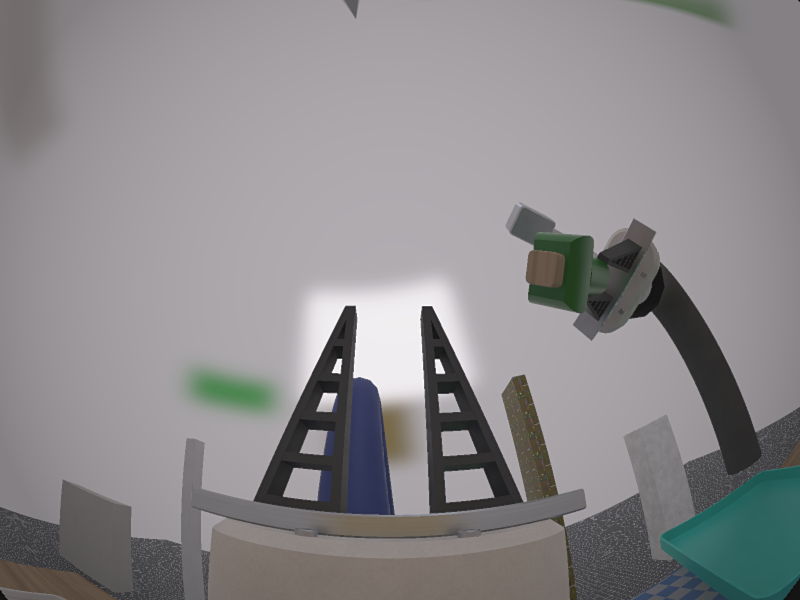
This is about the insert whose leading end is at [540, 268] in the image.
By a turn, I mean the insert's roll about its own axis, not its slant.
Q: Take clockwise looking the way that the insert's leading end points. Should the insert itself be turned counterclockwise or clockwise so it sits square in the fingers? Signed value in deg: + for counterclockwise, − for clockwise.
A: +25
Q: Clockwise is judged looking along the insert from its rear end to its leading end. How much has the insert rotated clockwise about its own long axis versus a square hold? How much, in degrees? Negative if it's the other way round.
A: +25
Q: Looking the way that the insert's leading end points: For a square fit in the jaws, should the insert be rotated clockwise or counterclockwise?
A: Counterclockwise
